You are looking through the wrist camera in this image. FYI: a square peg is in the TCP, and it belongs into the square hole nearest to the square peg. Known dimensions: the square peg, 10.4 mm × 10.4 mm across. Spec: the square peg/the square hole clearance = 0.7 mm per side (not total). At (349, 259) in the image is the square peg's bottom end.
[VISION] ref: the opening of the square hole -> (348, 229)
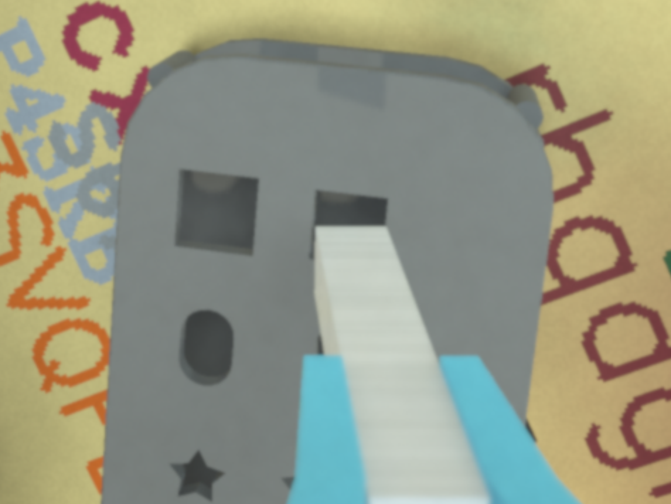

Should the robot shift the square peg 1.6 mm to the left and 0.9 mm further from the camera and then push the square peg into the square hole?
Not yet. Tilt the square peg's back end 10° to the left, pivoting on its leading end. Roll it 4° clockwise, as seen from its back end. Then make that move, and push it straight in.
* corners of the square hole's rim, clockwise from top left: (315, 189), (388, 198), (381, 268), (309, 259)
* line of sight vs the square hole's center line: 17°
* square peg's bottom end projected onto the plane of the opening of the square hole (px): (359, 226)
